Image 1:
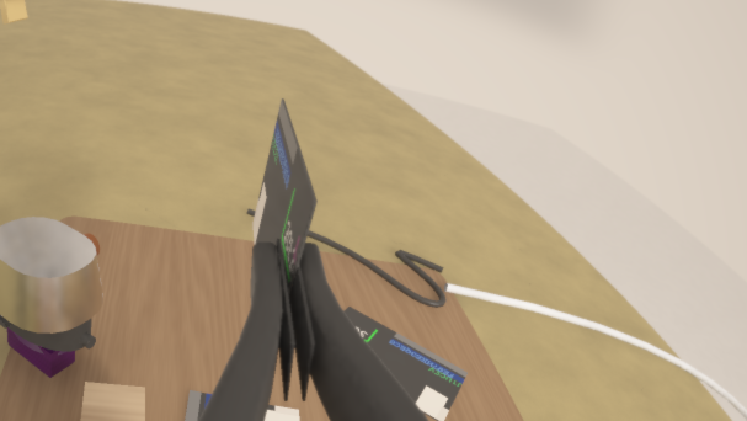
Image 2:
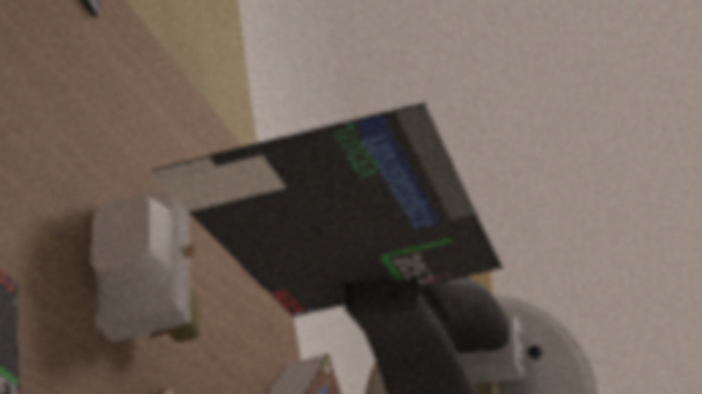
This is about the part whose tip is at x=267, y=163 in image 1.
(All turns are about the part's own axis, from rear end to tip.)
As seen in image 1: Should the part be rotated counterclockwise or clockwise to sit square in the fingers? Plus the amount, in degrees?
Counterclockwise, 9.1°

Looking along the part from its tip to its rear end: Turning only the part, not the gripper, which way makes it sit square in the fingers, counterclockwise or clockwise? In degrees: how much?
Clockwise, 9.1°

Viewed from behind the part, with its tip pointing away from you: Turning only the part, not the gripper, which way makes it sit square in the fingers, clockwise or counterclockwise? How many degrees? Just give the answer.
Counterclockwise, 9.1°

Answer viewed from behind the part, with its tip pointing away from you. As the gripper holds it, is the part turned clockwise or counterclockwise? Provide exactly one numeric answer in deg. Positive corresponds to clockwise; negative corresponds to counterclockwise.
9.1

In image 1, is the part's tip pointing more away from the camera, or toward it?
Away
